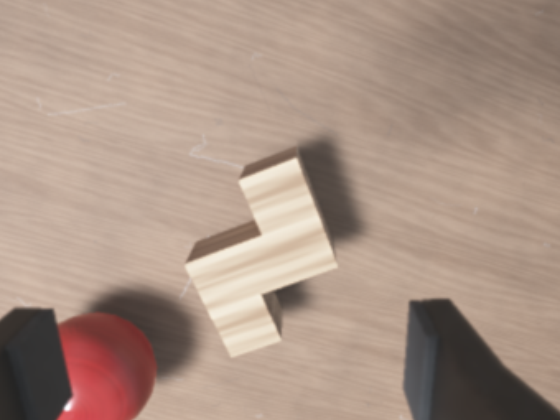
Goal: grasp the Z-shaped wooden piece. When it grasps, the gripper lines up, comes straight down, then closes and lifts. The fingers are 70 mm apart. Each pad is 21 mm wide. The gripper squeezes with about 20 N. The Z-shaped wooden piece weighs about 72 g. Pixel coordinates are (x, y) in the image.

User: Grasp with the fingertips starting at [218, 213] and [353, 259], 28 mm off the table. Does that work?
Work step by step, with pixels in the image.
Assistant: Way in: clear.
The fingers overlap it by 4 mm from their tips.
Width at the pads: 50 mm
Once gripped, the pads press on it about 20° from head-on.
Weight: about 72 g
Center of mass: [263, 253], 19 mm horizontally from the middle of where it's gripped
The pads can hold that.
Answer: Yes
